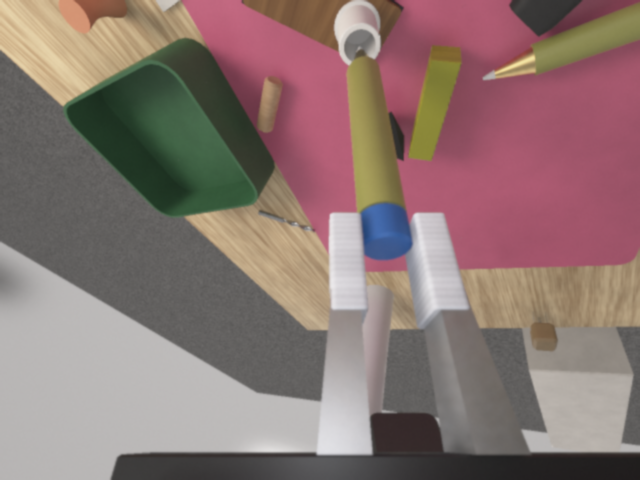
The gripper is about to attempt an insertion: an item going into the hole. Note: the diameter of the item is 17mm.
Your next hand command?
It's lined up and straight, so push it straight in.
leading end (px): [359, 48]
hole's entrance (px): [359, 46]
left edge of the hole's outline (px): [344, 50]
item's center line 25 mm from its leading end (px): [363, 72]
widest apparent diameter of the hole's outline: 35 px
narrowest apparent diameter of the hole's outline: 31 px
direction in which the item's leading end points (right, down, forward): [0.00, -0.83, 0.55]
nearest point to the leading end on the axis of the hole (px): [359, 48]
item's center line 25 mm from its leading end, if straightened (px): [363, 72]
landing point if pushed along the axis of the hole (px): [359, 46]
